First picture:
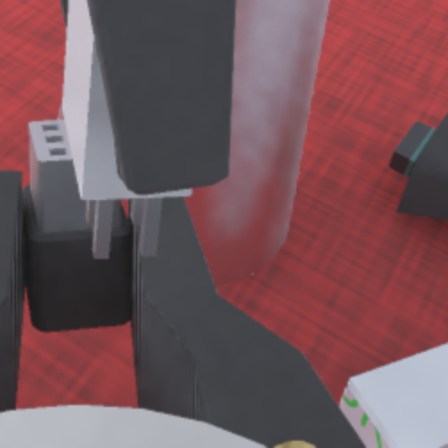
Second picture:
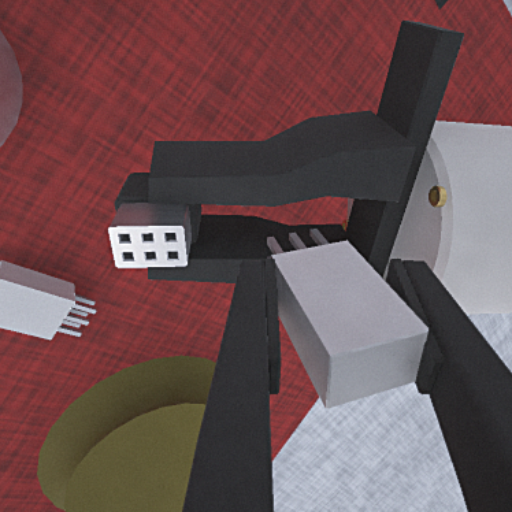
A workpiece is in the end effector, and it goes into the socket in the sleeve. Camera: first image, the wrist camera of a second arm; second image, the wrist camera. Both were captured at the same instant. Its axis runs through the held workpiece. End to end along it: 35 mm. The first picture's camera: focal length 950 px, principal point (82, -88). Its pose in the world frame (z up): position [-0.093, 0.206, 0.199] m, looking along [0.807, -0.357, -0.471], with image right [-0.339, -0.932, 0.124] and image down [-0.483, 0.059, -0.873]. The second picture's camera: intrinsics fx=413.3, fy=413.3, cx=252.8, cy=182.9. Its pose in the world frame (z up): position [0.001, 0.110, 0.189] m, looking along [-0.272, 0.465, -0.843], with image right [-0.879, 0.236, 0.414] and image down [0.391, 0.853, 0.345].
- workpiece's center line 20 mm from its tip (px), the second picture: (332, 305)
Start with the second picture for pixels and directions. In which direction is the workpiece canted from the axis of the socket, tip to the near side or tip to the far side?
far side
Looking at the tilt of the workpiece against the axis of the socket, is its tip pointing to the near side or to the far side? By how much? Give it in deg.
4 degrees to the far side
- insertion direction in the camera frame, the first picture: [0.02, 0.99, 0.11]
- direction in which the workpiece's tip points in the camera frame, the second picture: [-0.29, -0.41, 0.87]
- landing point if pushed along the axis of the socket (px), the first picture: (116, 236)
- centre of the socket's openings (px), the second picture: (148, 247)
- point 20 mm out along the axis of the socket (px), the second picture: (128, 313)
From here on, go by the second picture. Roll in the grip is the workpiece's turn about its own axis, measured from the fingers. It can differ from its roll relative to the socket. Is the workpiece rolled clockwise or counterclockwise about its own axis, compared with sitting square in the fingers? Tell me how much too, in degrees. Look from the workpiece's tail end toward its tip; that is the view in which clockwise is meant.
1 degree counterclockwise
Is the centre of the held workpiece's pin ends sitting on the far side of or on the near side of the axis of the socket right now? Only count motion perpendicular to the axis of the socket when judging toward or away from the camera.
near side
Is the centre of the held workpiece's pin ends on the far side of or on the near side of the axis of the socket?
near side
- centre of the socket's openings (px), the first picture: (72, 137)
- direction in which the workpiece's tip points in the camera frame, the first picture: [-0.06, 0.93, 0.36]
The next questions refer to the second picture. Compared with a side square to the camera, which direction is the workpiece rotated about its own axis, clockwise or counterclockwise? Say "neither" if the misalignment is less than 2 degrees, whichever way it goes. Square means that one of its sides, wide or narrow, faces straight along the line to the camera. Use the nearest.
clockwise
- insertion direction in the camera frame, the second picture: [-0.03, -0.47, 0.88]
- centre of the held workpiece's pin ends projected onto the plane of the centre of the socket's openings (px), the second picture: (290, 240)
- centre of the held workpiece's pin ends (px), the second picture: (291, 245)
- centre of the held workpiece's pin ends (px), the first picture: (115, 220)
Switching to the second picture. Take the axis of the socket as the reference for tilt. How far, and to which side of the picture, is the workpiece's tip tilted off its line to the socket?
15° to the left
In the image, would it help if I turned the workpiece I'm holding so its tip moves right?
Yes
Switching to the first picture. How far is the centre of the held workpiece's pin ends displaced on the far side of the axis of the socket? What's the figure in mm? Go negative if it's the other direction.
-31.6
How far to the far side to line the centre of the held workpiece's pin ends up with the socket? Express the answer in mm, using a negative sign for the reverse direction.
31.6
